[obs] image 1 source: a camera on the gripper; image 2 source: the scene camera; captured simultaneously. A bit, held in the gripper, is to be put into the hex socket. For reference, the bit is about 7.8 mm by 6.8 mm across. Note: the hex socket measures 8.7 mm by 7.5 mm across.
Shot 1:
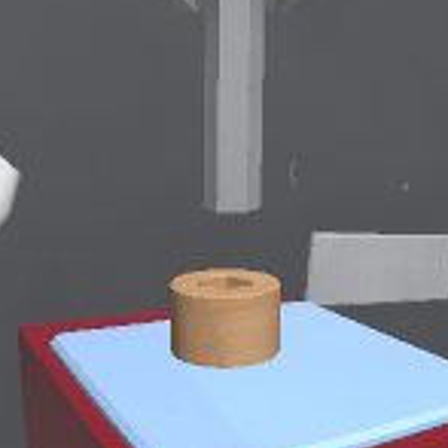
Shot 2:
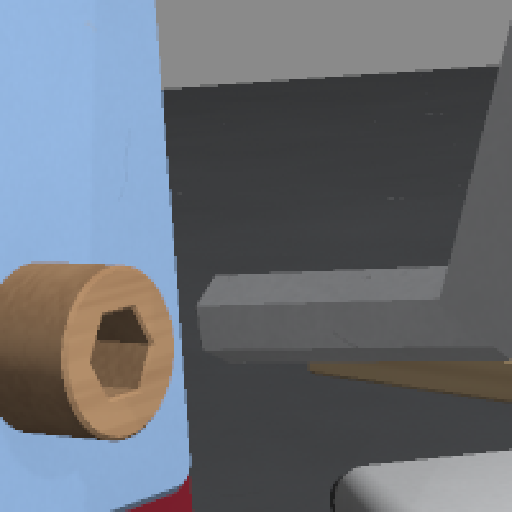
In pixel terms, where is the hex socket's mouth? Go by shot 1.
(224, 281)

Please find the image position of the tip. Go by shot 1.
(231, 210)

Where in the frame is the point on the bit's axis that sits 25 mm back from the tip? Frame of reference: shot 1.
(234, 26)

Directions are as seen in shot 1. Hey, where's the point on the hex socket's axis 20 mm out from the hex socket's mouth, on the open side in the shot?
(223, 142)

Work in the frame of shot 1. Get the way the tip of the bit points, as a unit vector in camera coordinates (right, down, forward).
[-0.01, 0.99, 0.11]

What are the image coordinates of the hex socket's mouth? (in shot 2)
(122, 353)

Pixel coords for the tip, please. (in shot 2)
(218, 319)

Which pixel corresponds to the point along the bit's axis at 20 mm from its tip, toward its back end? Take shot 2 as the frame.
(410, 314)

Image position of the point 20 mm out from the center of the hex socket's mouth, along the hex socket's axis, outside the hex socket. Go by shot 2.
(302, 365)

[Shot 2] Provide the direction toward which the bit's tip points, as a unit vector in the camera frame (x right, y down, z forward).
[-0.76, 0.11, 0.64]

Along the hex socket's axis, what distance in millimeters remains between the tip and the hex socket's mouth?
10.9 mm

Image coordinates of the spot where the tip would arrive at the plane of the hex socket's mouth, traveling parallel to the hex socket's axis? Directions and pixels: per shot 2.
(122, 314)

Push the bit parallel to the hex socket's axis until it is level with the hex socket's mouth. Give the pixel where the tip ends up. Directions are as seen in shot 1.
(232, 287)

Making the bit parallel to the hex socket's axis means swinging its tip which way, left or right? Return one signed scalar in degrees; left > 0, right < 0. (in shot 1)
-1

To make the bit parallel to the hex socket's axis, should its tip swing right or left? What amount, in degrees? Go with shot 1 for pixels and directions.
Right, 1°

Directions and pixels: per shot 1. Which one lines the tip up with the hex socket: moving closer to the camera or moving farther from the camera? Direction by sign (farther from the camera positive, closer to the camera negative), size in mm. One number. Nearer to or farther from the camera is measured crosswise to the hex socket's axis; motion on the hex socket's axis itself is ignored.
3.3

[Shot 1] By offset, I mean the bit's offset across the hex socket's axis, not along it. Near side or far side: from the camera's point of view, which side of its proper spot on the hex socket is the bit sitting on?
Near side

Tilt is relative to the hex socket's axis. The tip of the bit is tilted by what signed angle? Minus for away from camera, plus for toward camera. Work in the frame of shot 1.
-3°
